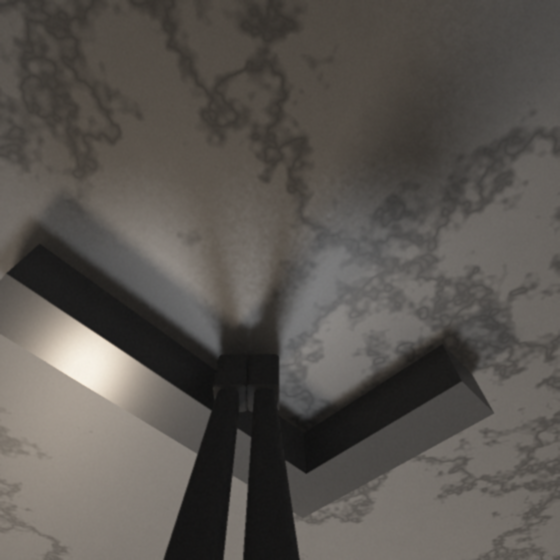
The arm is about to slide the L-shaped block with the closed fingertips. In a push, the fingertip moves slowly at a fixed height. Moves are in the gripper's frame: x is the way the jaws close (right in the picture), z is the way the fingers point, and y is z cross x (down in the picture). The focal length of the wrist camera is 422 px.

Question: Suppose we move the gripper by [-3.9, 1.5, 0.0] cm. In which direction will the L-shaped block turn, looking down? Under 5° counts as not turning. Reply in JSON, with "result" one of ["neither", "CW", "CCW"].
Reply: {"result": "CCW"}
